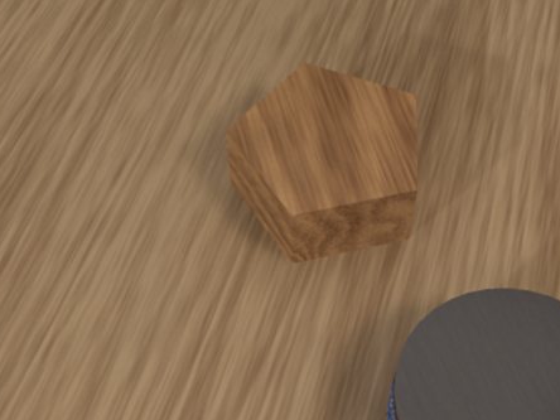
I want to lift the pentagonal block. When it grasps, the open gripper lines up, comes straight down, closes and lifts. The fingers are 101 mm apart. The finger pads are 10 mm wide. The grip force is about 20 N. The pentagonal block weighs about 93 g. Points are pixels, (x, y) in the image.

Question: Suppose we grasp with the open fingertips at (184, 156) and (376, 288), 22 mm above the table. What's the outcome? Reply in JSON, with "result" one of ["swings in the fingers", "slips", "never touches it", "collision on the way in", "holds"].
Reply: {"result": "slips"}
